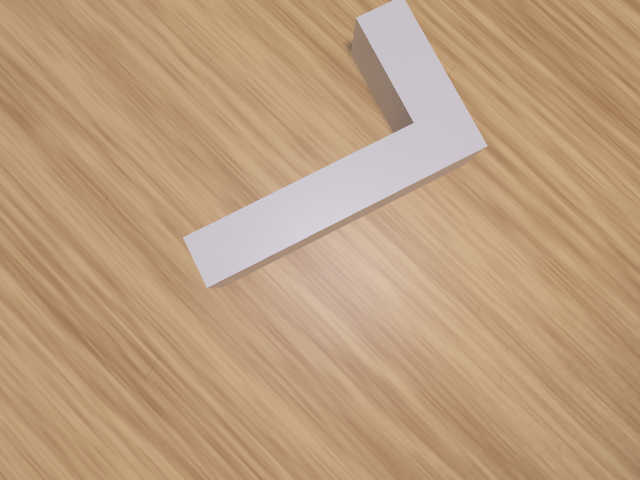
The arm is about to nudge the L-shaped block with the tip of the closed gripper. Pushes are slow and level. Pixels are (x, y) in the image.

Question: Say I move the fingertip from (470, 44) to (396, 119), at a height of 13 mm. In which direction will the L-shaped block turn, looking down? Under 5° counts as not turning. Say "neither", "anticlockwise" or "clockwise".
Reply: neither
